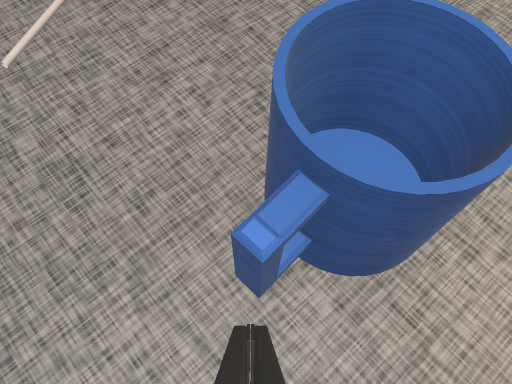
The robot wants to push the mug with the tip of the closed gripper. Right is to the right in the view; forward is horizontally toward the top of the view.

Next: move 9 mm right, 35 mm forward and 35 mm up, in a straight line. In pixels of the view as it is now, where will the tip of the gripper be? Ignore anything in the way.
(278, 218)

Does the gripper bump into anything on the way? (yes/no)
yes

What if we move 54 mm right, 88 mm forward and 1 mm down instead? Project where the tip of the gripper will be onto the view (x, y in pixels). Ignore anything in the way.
(367, 142)

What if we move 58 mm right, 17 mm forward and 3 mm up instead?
(404, 294)
